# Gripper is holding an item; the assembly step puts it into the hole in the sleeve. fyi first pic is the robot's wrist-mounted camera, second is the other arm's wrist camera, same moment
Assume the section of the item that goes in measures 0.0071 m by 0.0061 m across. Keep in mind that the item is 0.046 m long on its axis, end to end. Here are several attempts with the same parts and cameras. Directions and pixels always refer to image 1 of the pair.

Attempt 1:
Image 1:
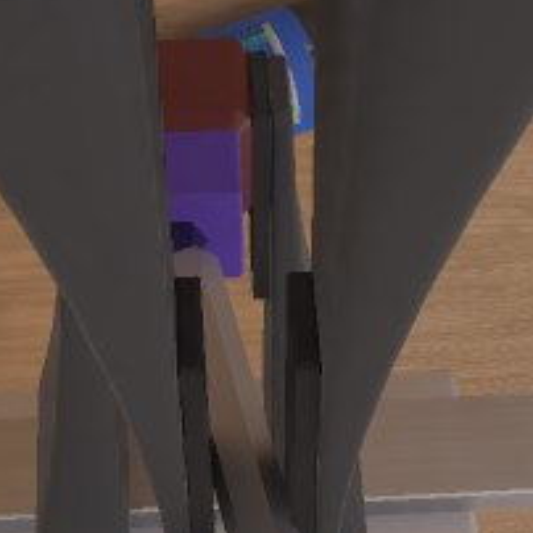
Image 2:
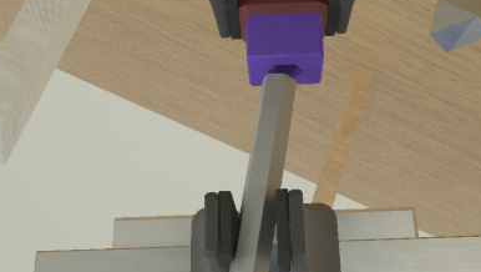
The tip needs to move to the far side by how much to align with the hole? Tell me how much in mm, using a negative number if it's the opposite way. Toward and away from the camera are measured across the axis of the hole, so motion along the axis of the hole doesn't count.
-1

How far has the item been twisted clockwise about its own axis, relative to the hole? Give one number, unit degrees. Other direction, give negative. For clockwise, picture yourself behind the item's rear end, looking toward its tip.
-14.1

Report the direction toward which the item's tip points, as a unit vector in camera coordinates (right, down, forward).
[-0.23, -0.85, 0.47]

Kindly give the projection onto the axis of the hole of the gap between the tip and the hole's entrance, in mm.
2 mm

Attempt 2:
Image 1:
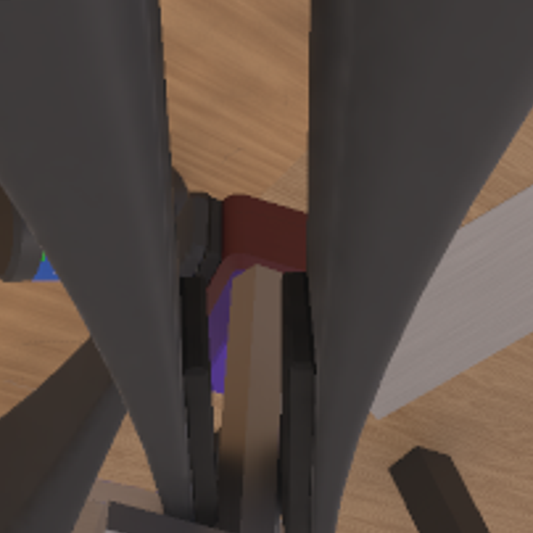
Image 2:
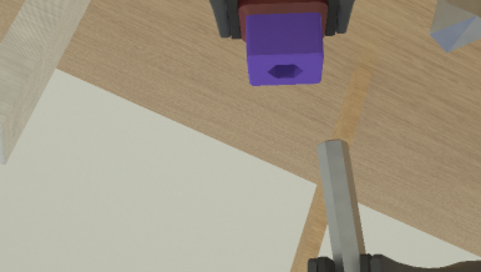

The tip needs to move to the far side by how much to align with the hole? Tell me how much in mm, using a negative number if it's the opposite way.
24

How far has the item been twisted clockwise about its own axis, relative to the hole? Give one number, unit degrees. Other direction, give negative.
-1.5

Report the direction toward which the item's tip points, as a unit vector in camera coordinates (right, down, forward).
[0.04, -0.77, 0.64]

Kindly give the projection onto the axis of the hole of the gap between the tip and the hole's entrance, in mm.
8 mm

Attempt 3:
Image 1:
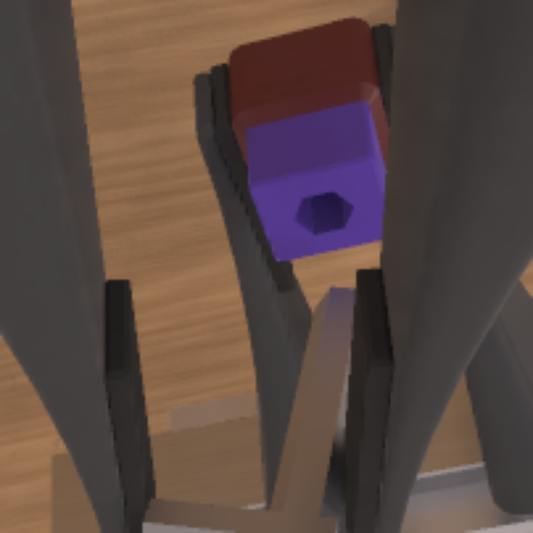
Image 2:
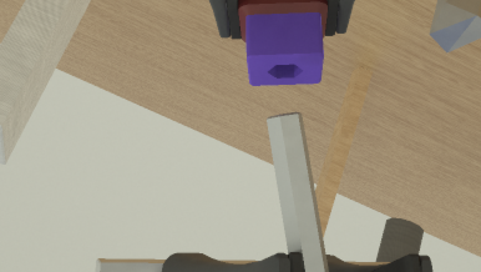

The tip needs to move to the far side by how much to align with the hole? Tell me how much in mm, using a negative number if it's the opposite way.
-5

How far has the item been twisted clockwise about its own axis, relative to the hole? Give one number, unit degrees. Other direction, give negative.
14.4

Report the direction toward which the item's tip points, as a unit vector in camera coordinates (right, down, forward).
[0.16, -0.67, 0.73]

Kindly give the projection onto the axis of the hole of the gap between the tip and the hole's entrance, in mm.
11 mm

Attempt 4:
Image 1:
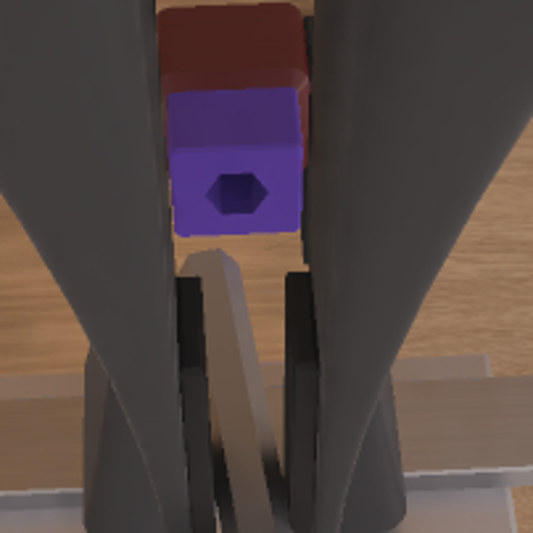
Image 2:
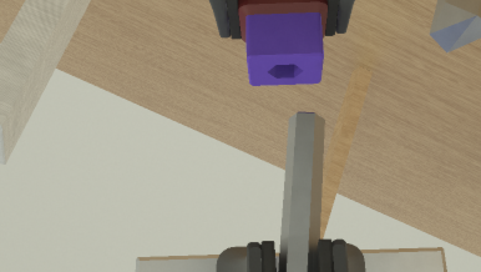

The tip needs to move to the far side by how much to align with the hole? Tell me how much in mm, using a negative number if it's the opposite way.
-1

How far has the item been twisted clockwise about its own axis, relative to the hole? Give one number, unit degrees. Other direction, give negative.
-5.5

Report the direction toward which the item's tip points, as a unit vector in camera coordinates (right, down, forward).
[-0.16, -0.84, 0.51]

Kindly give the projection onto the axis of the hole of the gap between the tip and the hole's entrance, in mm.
10 mm

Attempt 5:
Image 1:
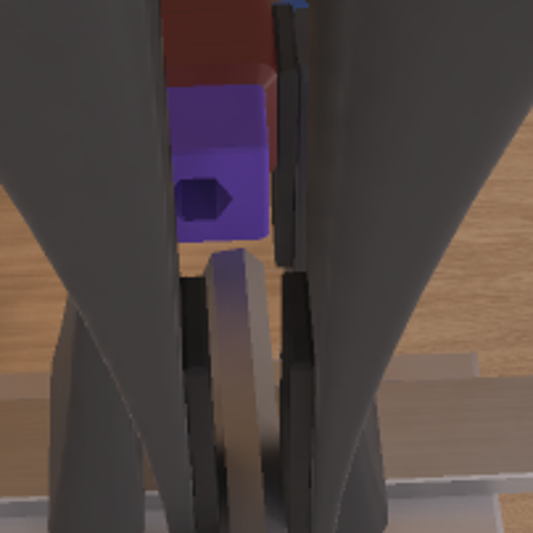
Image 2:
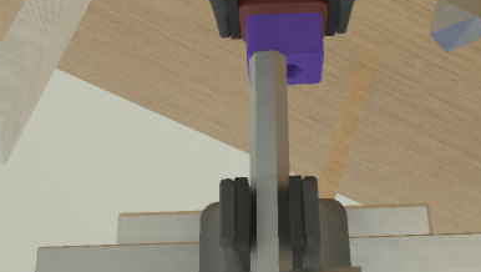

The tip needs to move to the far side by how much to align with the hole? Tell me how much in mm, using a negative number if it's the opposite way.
-10

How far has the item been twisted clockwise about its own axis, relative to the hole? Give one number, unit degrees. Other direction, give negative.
-9.2

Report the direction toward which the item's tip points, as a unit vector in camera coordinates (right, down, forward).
[-0.06, -0.85, 0.53]

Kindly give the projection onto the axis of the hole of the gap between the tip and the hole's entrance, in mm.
1 mm

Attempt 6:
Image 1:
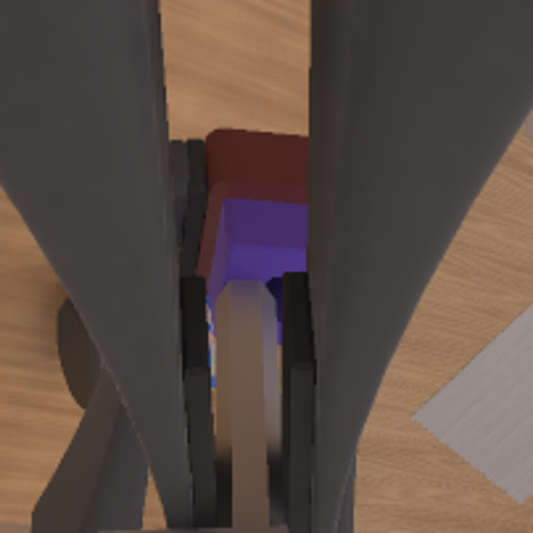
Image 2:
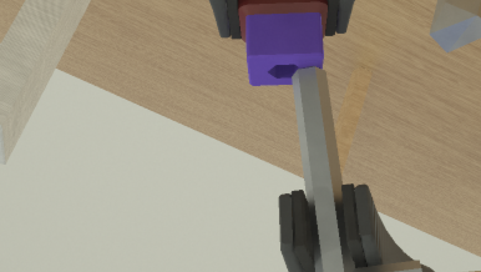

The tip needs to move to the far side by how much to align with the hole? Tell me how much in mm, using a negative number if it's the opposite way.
1

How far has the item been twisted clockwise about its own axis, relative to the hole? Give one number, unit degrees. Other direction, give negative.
-10.7

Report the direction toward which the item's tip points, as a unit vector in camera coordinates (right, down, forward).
[-0.02, -0.72, 0.70]

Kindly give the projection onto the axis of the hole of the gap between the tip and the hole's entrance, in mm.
0 mm
